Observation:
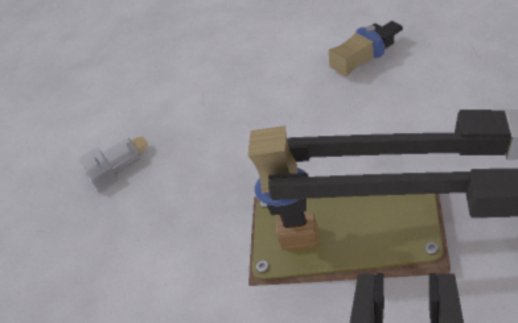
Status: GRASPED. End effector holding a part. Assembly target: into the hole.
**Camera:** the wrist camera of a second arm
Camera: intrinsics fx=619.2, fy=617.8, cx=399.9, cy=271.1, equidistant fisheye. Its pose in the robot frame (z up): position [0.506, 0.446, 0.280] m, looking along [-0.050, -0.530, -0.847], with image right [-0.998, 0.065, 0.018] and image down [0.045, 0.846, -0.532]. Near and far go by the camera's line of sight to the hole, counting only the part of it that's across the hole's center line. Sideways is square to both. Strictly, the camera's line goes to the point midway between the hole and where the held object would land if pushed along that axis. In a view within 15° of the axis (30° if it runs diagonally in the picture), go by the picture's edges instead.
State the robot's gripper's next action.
It's lined up and straight, so push it straight in.
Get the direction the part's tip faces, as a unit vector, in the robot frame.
[-0.09, 0.01, -1.00]
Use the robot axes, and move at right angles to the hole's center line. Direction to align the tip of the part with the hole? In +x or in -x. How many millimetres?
0 mm
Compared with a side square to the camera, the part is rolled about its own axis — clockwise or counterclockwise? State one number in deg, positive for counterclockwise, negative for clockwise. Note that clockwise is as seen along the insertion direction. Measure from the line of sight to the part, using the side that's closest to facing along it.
-15.9
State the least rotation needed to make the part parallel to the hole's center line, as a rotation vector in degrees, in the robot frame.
[0, 0, 0]
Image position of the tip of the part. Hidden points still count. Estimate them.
(294, 221)
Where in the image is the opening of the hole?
(294, 222)
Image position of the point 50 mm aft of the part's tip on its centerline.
(269, 148)
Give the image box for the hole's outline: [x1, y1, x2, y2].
[282, 217, 307, 228]
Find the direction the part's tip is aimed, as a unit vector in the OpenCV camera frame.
[0.07, 0.53, 0.84]
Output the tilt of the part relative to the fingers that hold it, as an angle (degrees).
96.8°
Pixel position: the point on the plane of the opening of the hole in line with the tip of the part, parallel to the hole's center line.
(295, 223)
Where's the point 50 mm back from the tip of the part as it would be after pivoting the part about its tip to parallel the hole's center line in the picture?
(269, 148)
